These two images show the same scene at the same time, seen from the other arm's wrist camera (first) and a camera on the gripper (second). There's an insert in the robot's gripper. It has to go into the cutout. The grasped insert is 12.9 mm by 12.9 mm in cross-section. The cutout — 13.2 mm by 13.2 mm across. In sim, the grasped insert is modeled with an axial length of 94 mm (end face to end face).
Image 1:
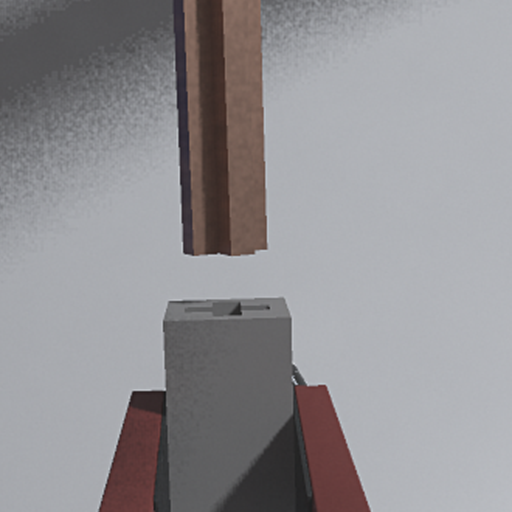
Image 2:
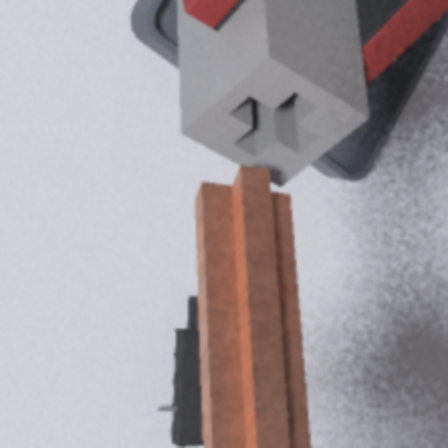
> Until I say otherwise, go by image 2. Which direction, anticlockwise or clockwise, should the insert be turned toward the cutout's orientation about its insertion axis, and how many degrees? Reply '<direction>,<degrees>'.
clockwise,25
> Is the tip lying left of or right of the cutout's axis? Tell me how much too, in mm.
5.2 mm left
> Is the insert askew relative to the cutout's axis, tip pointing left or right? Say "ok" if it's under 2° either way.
ok
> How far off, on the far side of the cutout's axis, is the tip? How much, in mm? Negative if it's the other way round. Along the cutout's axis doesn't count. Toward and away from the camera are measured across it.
5.3
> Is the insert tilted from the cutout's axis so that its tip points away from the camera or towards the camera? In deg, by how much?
0°
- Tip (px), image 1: (225, 251)
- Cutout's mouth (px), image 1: (226, 308)
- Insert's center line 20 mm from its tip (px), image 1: (221, 124)
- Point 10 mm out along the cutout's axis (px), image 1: (224, 244)
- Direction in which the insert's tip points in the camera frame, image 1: [0.03, 0.99, 0.16]
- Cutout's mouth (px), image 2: (274, 125)
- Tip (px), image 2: (242, 197)
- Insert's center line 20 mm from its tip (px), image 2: (249, 313)
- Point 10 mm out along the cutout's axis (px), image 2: (279, 180)
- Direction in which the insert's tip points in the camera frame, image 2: [-0.06, -0.85, 0.53]
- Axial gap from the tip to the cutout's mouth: 8.0 mm
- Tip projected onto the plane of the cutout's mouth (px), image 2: (240, 153)
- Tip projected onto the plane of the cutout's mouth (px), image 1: (227, 301)
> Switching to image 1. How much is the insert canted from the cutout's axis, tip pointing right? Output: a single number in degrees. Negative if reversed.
0
